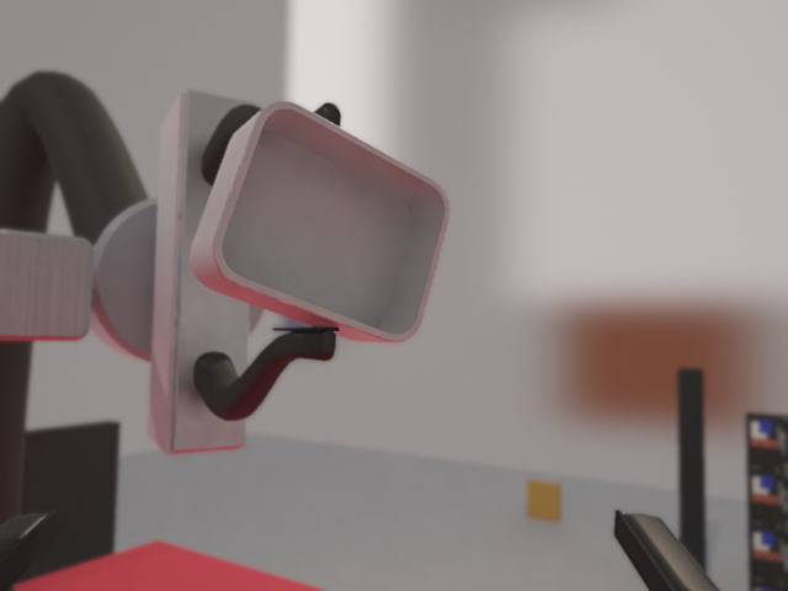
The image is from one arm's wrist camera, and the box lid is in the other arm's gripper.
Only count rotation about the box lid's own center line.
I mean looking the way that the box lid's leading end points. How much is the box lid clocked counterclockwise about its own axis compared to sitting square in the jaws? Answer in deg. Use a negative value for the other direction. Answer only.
17

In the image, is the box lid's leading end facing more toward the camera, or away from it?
toward

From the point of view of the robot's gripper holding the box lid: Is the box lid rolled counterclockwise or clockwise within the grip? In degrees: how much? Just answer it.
17° counterclockwise

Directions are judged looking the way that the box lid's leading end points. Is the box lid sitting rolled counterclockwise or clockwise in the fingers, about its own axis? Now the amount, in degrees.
17° counterclockwise
